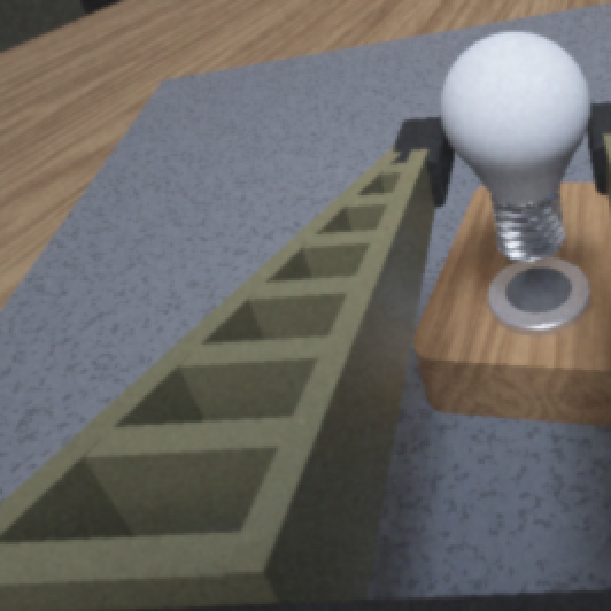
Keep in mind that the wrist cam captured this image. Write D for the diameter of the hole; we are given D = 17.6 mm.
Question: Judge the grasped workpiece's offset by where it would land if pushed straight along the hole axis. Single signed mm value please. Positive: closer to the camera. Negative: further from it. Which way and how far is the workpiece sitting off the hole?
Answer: 3.4
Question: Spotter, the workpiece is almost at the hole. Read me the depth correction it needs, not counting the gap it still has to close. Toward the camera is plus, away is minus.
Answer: -3.4 mm
